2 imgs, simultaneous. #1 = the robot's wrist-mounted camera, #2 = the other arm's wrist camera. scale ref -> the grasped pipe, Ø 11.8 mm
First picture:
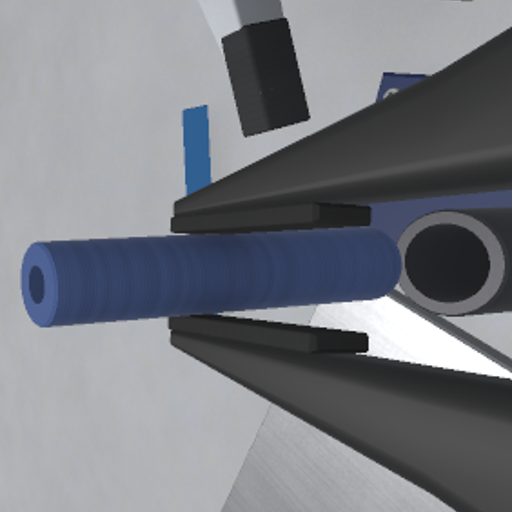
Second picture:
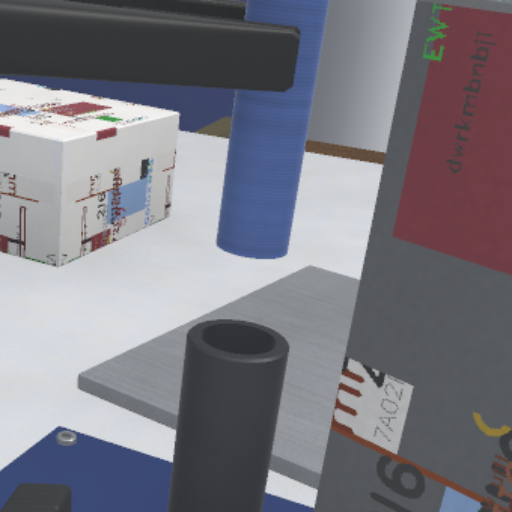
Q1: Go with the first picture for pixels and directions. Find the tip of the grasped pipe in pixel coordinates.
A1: (365, 263)
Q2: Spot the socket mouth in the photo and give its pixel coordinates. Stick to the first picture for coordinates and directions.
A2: (444, 263)
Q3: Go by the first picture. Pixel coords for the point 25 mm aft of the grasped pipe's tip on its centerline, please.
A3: (232, 271)
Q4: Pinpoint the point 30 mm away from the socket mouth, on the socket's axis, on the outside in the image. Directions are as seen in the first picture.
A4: (297, 272)
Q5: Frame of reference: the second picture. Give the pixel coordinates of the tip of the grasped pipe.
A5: (251, 247)
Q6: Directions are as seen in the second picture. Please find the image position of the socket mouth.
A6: (238, 338)
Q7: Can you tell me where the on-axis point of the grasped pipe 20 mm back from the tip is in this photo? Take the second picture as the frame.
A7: (270, 121)
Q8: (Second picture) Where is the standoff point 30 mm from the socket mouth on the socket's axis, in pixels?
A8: (262, 164)
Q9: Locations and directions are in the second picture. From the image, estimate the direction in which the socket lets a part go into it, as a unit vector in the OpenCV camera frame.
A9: [-0.11, 0.88, 0.46]
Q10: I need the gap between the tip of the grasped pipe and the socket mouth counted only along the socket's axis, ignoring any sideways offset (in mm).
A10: 16.6
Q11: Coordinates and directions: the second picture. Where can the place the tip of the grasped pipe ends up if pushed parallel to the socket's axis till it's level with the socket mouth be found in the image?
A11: (238, 340)
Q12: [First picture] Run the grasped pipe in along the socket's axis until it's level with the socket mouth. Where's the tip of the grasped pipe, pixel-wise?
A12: (444, 258)
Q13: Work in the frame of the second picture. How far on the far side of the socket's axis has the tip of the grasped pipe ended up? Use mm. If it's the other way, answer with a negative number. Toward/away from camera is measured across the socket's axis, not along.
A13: -0.8
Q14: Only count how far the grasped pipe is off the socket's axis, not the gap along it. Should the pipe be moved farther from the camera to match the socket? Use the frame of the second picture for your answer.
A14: Yes
